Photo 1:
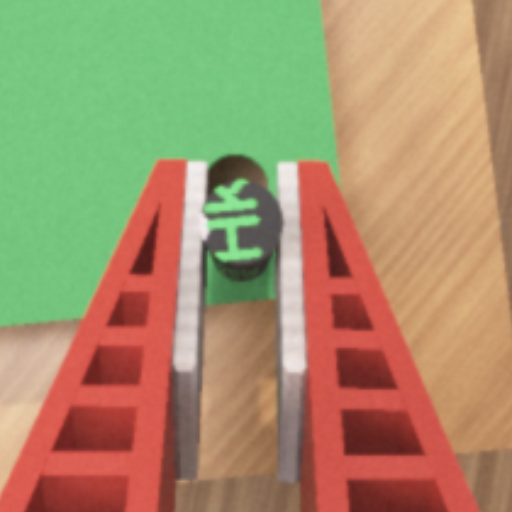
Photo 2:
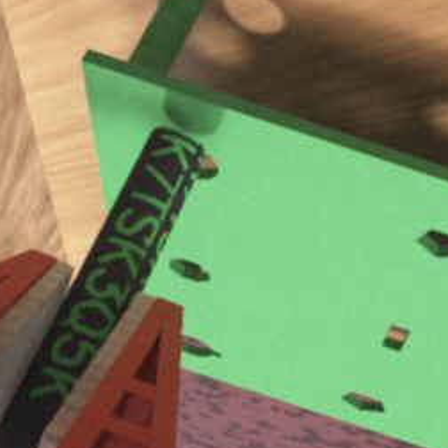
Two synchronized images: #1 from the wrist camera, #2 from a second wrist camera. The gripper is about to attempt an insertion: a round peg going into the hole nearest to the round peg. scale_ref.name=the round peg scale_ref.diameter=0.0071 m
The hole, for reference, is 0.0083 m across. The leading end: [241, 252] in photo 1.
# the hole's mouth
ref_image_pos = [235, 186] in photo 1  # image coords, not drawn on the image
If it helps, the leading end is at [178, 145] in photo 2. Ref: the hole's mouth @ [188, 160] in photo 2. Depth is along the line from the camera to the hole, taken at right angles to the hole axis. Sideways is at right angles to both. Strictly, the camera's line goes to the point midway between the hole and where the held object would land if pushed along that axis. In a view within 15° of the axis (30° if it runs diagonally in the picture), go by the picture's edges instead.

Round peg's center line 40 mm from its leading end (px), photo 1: [241, 228]
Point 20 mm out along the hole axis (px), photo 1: [234, 168]
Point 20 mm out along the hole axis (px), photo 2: [124, 293]
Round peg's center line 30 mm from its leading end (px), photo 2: [65, 372]
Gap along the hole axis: 0.003 m
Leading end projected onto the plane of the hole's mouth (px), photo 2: [188, 124]
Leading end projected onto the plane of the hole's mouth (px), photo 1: [241, 254]

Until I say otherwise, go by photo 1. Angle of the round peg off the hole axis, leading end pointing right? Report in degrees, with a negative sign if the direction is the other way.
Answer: 0

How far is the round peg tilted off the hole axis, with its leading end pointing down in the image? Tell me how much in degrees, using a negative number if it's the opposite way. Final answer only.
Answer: 0

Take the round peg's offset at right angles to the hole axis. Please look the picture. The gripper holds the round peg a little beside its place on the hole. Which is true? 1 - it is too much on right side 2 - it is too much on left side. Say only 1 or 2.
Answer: 1

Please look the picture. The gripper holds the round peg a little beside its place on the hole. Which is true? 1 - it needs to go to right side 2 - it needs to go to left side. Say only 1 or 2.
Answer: 2

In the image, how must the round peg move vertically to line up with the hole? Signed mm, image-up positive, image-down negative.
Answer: +8 mm

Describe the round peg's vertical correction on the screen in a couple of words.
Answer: Move it up

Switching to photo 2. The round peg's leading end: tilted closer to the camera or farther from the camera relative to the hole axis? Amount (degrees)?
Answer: 0°
